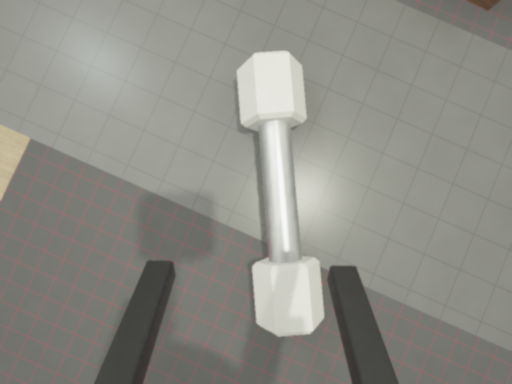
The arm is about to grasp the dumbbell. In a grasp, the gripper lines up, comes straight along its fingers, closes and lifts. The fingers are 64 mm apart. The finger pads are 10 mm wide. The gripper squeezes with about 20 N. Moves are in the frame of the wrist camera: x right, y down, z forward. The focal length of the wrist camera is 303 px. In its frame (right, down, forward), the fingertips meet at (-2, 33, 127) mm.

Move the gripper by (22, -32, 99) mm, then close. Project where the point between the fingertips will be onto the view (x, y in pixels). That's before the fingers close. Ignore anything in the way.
(283, 193)

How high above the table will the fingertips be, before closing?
20 mm

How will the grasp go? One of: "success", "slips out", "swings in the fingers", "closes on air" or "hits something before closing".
success
